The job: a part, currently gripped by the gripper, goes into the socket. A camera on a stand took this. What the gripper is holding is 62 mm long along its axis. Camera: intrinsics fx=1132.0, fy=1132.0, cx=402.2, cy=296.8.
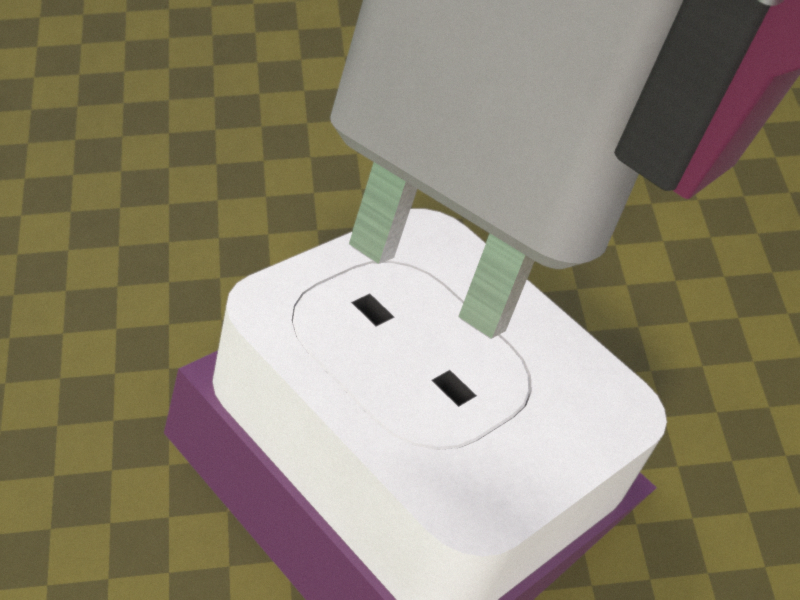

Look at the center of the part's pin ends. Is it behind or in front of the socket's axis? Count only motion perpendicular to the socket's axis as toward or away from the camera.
in front
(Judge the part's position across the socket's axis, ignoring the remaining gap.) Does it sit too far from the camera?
No.
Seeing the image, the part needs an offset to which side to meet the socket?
The right
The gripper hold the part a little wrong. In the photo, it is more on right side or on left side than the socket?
Left side
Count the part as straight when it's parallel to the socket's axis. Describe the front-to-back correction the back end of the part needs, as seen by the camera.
Leaning toward the camera
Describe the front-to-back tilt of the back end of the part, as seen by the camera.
Leaning away from the camera
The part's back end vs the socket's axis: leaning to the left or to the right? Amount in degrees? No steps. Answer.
0°
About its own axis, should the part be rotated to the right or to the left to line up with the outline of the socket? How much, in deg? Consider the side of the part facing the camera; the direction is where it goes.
left, 6°
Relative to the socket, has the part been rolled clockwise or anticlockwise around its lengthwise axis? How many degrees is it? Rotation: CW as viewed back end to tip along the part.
anticlockwise, 6°
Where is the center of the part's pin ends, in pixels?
(424, 289)
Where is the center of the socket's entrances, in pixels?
(412, 348)
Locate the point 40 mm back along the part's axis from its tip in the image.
(511, 44)
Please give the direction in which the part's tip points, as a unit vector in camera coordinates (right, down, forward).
[-0.28, 0.82, 0.49]
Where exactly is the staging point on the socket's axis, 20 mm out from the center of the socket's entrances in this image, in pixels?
(440, 268)
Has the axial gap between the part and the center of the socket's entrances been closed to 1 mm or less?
no
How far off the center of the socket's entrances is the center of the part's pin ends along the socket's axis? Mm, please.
29 mm
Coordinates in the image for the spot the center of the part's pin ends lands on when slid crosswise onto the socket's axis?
(455, 228)
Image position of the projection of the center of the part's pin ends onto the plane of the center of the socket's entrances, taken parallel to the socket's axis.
(382, 409)
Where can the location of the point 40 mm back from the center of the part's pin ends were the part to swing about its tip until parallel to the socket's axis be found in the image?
(500, 69)
